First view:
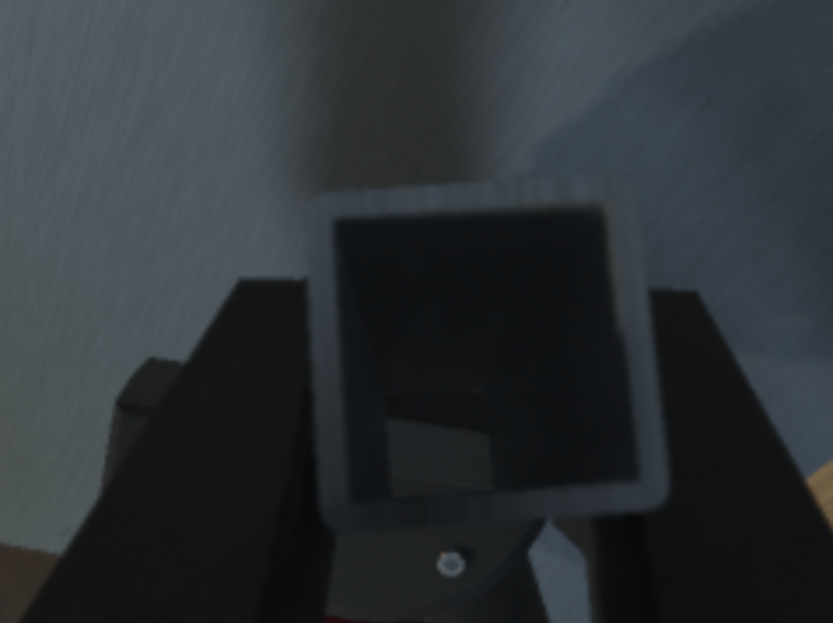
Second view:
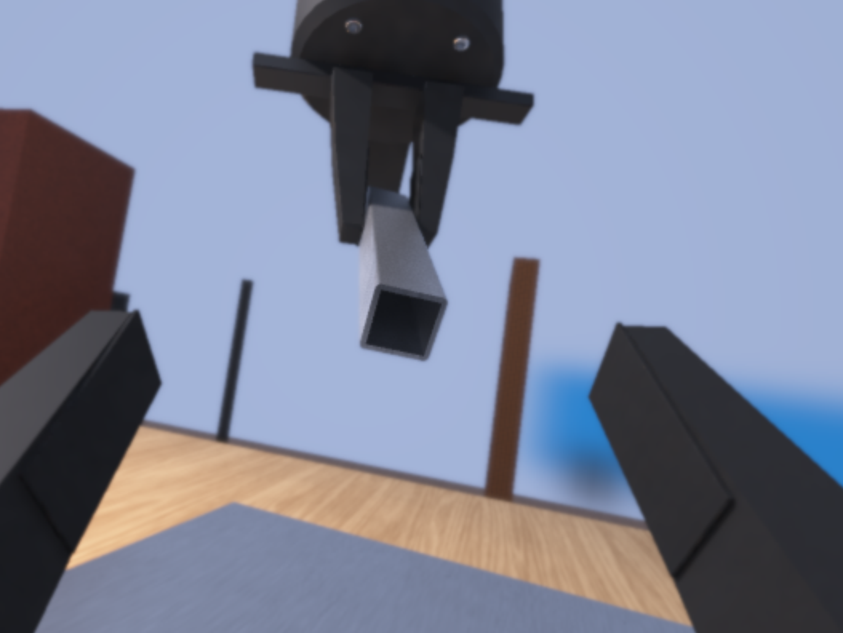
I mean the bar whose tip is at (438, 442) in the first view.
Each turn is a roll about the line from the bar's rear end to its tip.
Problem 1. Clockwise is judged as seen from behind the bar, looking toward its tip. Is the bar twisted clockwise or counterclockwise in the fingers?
counterclockwise

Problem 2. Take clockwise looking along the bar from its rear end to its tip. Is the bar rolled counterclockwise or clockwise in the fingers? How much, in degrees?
counterclockwise, 6 deg

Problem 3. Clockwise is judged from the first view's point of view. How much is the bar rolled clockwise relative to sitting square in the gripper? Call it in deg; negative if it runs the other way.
-6
